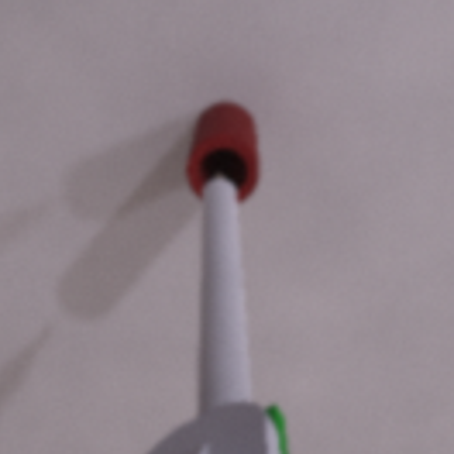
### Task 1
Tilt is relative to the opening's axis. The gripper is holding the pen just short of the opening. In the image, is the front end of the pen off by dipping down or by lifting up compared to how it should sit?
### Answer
up

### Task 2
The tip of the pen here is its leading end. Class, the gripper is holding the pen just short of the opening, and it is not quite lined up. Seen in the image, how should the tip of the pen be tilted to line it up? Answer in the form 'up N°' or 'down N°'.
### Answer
down 3°

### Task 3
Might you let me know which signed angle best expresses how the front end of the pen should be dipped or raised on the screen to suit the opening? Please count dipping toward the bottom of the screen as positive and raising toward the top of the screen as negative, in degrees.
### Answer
+3°

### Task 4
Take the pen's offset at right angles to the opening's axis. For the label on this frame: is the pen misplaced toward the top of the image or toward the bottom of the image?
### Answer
Top

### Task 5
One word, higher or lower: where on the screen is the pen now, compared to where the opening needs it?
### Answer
higher
